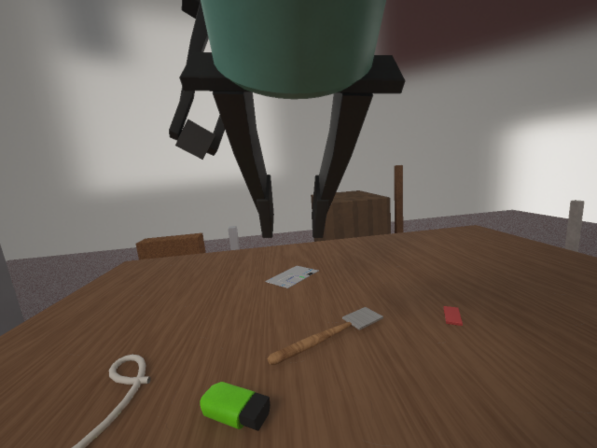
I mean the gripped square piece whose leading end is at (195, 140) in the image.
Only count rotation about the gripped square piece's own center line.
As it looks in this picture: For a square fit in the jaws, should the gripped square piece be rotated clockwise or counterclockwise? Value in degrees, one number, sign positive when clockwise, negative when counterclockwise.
-6
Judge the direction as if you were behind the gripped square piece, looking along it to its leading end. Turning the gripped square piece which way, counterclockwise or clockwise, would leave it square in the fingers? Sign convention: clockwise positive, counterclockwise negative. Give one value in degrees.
+6
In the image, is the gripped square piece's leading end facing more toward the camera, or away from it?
toward
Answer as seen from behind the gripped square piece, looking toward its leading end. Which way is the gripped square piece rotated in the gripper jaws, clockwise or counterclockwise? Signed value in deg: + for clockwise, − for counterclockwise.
-6
